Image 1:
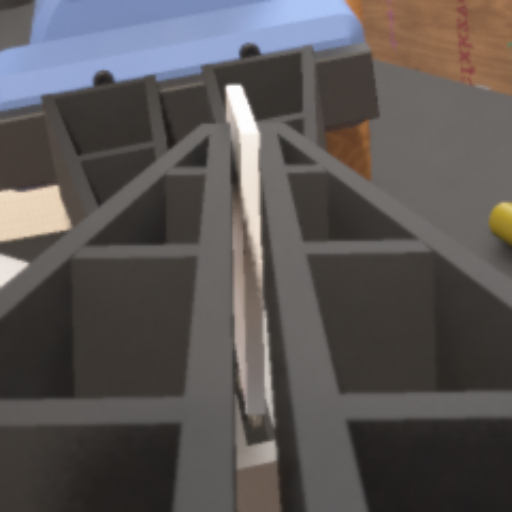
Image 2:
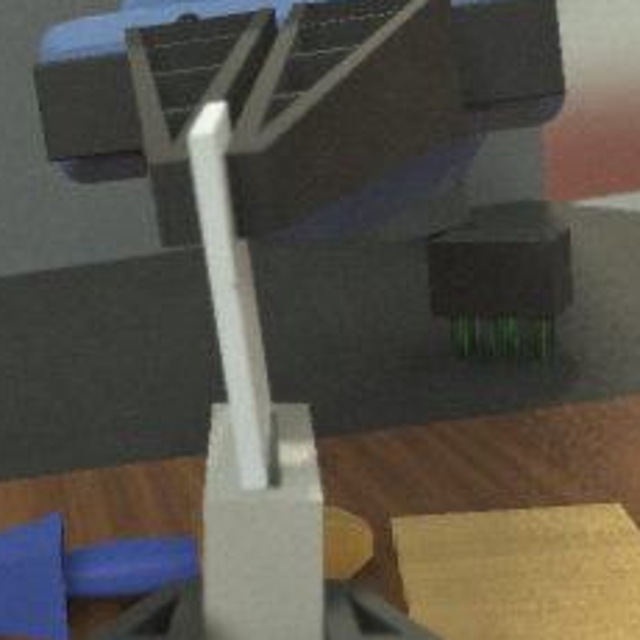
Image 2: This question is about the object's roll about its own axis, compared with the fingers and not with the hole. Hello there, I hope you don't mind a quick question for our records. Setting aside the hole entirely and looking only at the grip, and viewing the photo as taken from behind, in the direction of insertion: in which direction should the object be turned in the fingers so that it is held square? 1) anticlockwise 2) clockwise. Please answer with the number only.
2
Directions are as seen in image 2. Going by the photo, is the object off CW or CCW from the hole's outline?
It's off 1.9° CW.
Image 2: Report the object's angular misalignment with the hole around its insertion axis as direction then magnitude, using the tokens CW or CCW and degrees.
CW 1.9
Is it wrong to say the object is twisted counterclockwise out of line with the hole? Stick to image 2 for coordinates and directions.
Yes
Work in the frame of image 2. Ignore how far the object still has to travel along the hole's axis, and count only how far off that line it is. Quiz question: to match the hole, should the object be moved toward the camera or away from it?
Away from it
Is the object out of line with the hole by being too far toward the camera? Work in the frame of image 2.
Yes
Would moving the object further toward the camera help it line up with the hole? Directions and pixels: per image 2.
No
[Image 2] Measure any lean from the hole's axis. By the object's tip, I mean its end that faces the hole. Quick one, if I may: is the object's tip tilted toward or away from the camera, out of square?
Away
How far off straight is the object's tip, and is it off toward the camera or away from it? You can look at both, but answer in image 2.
3.0°, away from the camera
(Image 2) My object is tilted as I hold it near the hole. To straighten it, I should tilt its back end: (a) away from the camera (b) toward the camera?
a
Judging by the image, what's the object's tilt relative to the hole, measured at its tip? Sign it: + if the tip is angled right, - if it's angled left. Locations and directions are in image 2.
8.3°
